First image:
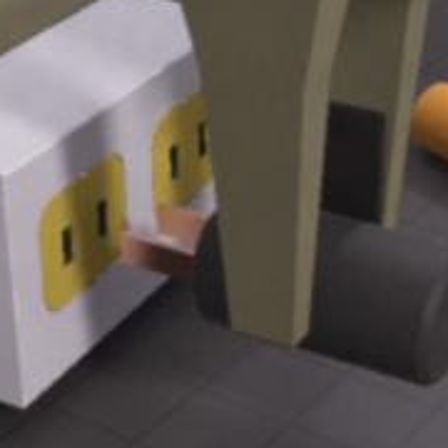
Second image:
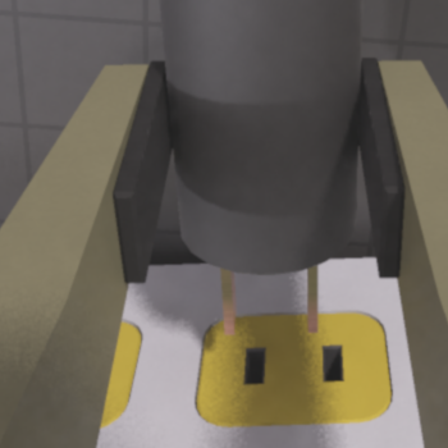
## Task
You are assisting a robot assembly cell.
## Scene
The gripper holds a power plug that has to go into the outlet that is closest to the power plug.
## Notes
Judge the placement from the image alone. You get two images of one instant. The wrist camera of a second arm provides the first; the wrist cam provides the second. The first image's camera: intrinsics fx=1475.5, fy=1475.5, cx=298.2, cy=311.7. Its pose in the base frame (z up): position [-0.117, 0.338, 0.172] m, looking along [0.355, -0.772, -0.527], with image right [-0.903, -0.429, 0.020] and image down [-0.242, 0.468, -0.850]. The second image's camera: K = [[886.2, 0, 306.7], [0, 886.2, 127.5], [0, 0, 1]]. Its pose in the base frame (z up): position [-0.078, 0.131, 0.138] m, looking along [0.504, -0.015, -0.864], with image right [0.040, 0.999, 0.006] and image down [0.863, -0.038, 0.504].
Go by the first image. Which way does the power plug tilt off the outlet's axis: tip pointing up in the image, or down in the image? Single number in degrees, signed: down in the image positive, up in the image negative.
-1
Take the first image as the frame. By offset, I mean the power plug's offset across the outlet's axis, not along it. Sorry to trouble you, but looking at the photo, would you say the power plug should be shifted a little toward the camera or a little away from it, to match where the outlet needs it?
toward
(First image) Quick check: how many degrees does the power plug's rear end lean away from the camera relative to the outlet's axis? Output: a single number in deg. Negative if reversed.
-2
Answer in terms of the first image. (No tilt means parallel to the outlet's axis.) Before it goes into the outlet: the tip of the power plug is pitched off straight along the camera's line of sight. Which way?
Away from the lens
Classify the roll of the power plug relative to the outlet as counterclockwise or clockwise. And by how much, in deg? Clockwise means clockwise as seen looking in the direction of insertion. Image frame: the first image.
Counterclockwise, 1°
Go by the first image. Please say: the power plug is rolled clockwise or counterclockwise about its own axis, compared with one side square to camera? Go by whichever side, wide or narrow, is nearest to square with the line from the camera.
Counterclockwise
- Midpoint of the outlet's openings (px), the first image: (85,231)
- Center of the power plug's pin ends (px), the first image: (140,231)
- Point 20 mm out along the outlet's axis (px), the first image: (174,255)
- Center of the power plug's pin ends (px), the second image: (271,321)
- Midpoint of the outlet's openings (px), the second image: (293,364)
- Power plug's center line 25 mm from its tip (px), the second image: (267,188)
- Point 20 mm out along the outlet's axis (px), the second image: (287,268)
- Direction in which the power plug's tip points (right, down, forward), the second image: [0.00, 0.86, 0.50]
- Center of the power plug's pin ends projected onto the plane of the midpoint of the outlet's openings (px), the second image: (275,371)
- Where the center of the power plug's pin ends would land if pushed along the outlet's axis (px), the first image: (93,219)
